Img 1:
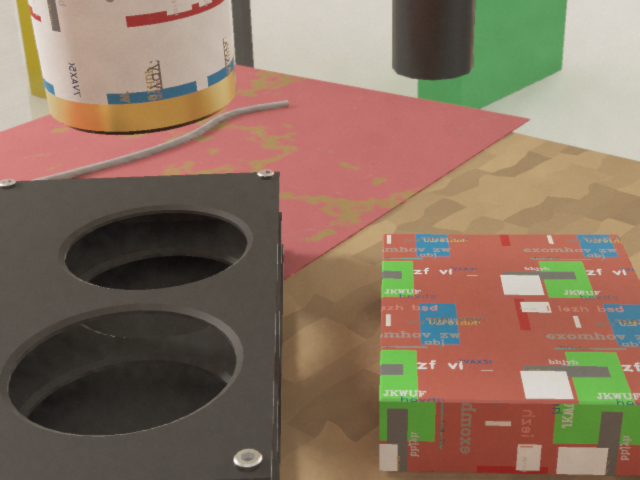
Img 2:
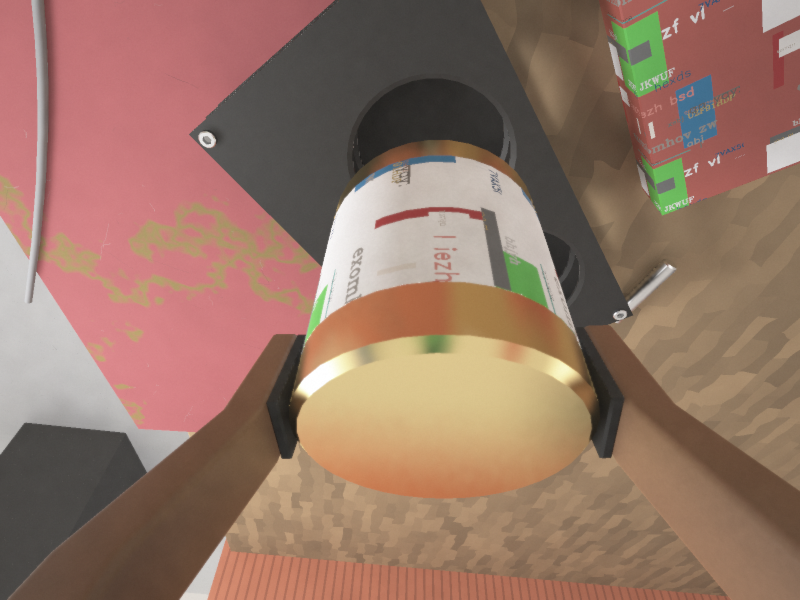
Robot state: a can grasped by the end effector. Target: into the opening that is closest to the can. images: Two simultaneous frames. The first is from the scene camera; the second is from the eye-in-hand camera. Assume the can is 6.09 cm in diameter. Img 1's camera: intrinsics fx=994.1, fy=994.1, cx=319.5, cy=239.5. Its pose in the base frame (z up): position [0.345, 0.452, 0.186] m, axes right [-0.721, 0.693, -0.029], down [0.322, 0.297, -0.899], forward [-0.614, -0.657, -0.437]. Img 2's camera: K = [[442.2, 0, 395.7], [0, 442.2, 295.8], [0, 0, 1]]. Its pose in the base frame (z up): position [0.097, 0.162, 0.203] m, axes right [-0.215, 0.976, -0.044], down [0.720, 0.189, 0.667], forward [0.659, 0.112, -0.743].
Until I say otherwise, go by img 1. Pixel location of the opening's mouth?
(156, 243)
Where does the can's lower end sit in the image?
(144, 101)
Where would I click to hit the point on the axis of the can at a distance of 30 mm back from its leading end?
(131, 11)
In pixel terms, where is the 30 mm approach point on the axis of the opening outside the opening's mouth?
(147, 163)
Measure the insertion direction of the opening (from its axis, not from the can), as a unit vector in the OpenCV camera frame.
[0.03, 0.90, 0.44]
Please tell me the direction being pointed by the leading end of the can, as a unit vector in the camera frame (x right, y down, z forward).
[0.05, 0.88, 0.47]
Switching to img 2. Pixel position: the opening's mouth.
(430, 163)
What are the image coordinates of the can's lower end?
(433, 230)
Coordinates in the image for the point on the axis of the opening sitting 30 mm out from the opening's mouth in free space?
(431, 201)
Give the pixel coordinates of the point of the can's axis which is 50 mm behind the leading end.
(437, 358)
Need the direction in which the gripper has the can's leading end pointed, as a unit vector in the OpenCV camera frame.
[0.04, -0.70, 0.71]
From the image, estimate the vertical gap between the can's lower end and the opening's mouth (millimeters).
50.9 mm
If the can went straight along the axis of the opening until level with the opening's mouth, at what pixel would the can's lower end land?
(430, 159)
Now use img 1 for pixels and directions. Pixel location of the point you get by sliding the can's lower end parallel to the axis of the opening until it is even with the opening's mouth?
(160, 241)
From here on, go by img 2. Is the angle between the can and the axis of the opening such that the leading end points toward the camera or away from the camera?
Toward
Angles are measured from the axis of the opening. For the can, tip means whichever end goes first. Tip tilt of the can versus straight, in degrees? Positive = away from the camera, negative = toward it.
-3°
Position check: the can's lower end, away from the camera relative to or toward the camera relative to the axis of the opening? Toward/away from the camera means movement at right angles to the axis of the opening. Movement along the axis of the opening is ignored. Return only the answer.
Toward
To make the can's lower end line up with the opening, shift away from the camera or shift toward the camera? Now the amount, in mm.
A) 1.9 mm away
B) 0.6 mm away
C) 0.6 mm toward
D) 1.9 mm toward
A
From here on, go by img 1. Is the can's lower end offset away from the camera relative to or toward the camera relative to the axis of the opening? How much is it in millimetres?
Away, 1.4 mm
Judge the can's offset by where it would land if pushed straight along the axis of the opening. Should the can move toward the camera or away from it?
toward
